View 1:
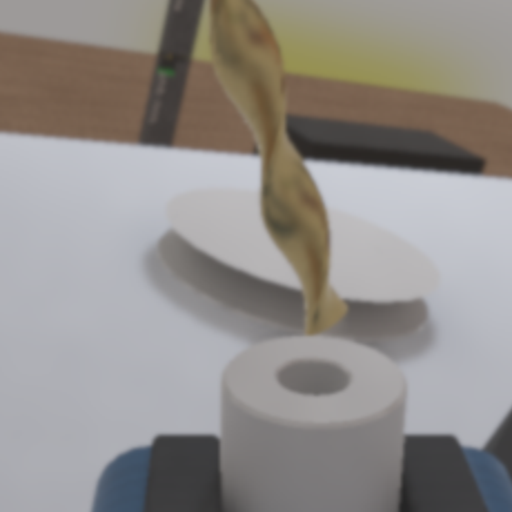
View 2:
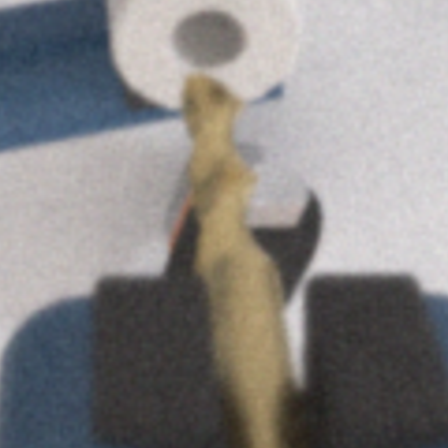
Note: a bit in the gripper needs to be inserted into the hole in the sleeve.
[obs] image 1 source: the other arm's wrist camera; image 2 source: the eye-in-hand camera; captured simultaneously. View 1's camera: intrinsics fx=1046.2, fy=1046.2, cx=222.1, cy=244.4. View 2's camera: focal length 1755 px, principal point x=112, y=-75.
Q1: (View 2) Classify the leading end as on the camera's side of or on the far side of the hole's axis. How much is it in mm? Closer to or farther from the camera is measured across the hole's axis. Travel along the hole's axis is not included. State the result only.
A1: Far side, 1.0 mm
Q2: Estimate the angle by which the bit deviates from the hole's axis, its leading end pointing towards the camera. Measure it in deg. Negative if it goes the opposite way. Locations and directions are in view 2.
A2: -17.2
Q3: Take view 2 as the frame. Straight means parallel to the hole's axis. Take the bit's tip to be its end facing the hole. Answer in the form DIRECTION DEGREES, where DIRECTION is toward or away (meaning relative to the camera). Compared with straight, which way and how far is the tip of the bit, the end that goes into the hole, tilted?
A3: away 17.2
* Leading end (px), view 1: x=326, y=320
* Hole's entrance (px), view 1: x=313, y=375
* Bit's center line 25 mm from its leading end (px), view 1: x=249, y=68
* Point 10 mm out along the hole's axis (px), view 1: x=317, y=280
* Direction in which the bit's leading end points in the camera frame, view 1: [0.30, 0.89, 0.35]
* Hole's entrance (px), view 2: x=207, y=41
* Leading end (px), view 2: x=212, y=92
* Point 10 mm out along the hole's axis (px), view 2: x=218, y=112
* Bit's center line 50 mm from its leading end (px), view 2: x=256, y=407
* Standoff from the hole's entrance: 6.0 mm
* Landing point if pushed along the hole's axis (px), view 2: x=205, y=50
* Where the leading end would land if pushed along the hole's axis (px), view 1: x=324, y=377
